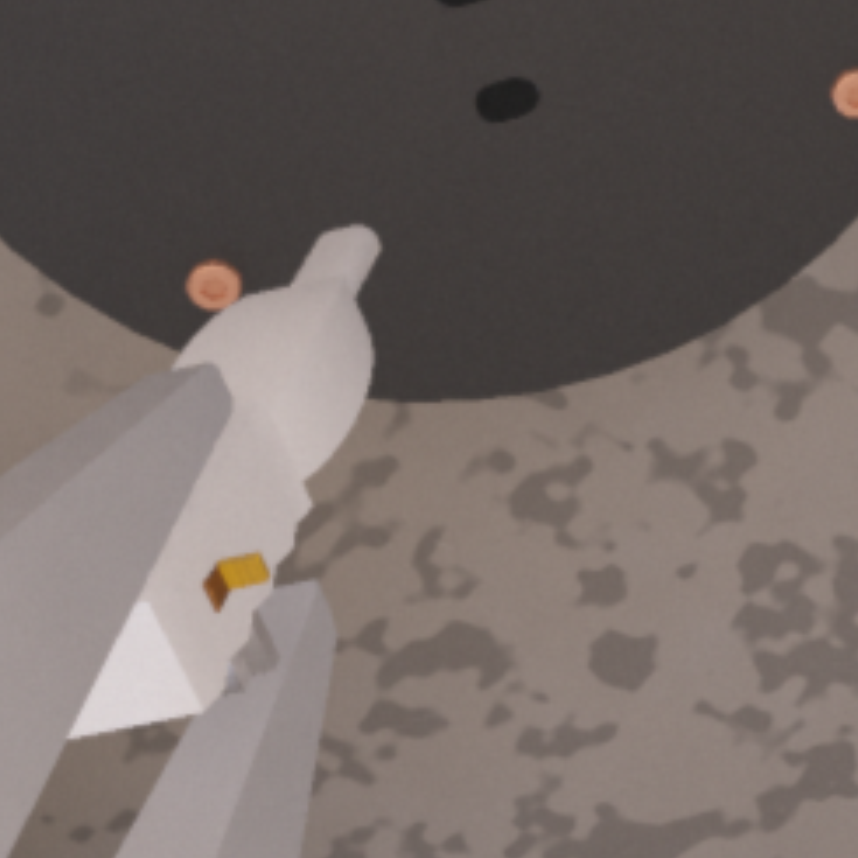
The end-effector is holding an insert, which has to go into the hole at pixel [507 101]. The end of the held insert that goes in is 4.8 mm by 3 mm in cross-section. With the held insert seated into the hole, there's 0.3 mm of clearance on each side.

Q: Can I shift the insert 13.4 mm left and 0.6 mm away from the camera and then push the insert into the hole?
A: Not yet. That move goes the wrong way. Swing the insert's rear end 14 degrees right, pivoting on its tip. Shift the insert 13.4 mm right and 0.6 mm away from the camera. Then guide it straight in.

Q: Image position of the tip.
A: (348,245)

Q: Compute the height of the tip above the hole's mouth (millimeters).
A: 26.8

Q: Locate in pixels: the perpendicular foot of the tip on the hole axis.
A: (531,238)

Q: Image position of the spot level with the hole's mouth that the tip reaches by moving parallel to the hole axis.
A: (346,105)
